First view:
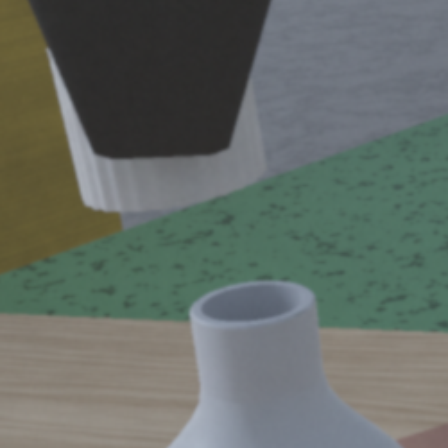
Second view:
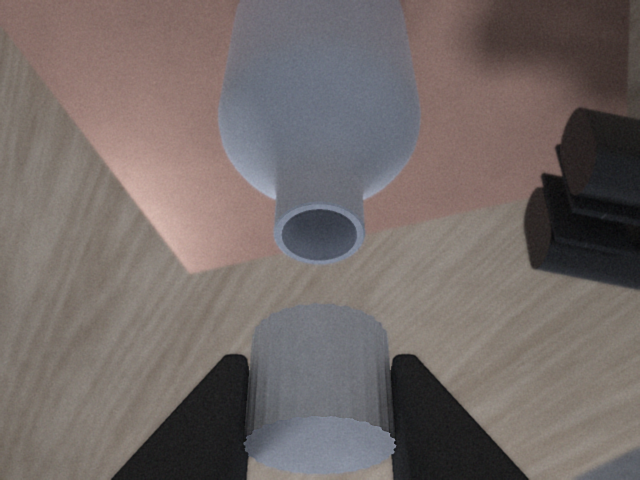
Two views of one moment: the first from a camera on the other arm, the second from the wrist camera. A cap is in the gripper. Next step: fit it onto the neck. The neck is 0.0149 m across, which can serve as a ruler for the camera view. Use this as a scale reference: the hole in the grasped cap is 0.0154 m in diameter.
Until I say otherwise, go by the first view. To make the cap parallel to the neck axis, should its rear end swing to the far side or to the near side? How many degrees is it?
0 degrees
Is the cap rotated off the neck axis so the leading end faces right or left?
Right
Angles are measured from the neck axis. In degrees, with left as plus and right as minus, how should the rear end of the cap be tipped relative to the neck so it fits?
-3°
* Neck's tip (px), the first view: (252, 302)
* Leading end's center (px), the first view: (175, 181)
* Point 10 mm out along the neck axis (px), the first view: (242, 220)
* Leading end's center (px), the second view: (320, 340)
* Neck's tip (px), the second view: (319, 235)
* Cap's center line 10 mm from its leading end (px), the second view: (319, 402)
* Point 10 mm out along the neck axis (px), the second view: (319, 284)
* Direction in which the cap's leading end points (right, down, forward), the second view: [0.00, -0.77, 0.64]
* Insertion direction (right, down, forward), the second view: [0.00, -0.74, 0.68]
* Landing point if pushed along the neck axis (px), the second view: (320, 263)
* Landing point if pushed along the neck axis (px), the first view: (194, 310)
